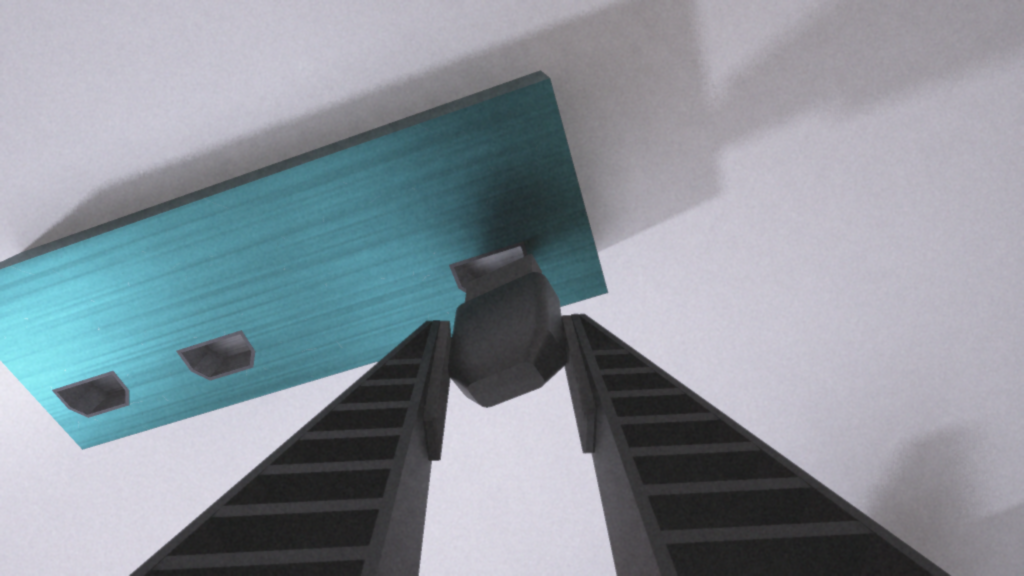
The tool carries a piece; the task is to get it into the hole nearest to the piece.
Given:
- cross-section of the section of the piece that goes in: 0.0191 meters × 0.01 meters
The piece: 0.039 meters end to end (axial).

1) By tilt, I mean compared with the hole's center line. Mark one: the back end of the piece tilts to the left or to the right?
left

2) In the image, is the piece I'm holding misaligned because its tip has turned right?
Yes

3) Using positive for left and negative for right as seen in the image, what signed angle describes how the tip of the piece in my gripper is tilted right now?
-2.2°

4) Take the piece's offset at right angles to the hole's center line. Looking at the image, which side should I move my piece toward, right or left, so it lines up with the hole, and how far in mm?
Left, 4.0 mm

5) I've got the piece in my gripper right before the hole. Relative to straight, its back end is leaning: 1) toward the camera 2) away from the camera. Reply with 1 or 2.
2

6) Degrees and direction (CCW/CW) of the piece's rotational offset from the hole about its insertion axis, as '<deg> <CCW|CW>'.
10.6 CCW

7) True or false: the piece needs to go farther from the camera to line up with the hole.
True

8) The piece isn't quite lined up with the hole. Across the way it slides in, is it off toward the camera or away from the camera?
toward
